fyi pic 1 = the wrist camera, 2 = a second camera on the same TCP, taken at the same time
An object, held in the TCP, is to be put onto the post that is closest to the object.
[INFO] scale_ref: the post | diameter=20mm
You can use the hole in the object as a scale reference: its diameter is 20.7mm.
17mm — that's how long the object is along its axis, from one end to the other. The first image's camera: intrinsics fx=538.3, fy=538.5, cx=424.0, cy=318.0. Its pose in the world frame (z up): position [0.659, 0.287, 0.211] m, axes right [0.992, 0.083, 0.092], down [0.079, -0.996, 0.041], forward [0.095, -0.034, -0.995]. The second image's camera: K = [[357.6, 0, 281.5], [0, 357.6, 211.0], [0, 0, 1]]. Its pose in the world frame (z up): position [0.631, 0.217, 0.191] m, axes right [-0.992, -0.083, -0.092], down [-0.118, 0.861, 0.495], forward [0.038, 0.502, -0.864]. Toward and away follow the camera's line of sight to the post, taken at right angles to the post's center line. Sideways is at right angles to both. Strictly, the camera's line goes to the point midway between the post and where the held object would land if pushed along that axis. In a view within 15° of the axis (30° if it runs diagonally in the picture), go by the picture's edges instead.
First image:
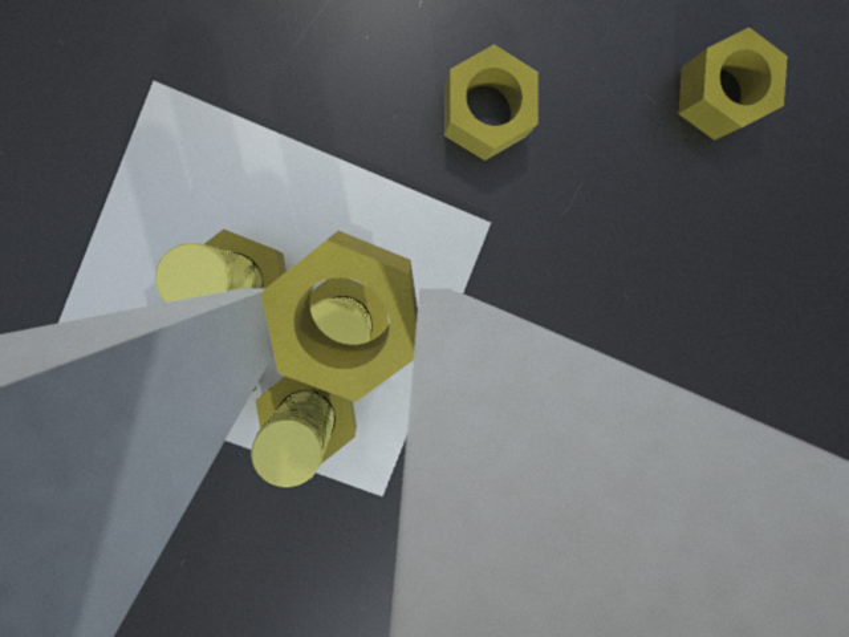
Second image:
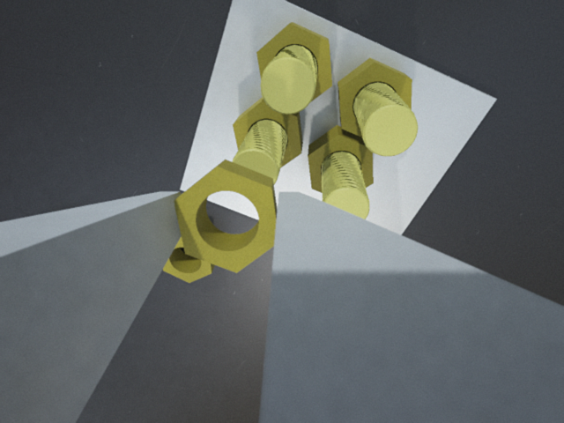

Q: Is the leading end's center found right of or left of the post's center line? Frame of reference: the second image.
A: Left
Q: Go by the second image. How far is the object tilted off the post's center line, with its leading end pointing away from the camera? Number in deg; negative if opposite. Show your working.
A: If it were straight, the object would be seen about 32° from end-on
It's seen about 17° from end-on
Its tail end leans 32 - 17 = 15° towards the camera, so its leading end points away from the camera
Final answer: 15
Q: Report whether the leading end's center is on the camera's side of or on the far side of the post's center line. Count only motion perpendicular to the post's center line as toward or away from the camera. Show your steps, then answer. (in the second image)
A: Leading end at x=234, y=208, post at x=254, y=172
Gap along the axis ≈ 14.9 mm
Pushed straight on, it lands at x=241, y=190
Its miss has a component of 21.3 px away from the camera
Scale that way ≈ 2.21 px/mm
Offset = 21.3 / 2.21 = 9.6 mm
Final answer: Far side
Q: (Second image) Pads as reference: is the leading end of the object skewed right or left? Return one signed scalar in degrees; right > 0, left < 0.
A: 0
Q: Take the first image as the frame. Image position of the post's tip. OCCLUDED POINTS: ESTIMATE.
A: x=333, y=333
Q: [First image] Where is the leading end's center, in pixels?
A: x=351, y=304
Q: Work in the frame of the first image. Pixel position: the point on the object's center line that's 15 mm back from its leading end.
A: x=343, y=321
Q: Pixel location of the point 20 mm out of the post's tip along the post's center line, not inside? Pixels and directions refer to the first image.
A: x=327, y=339
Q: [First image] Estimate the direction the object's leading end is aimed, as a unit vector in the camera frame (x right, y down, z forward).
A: [0.00, -0.28, 0.96]
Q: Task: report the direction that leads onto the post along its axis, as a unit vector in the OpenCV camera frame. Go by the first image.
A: [-0.09, -0.04, 0.99]
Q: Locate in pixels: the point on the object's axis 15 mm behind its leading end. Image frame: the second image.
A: x=228, y=220
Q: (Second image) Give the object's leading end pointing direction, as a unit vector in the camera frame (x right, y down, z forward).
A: [0.00, -0.28, 0.96]
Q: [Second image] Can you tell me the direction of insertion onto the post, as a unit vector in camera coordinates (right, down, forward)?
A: [0.09, -0.49, 0.86]
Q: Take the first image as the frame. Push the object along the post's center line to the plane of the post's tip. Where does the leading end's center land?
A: x=354, y=303
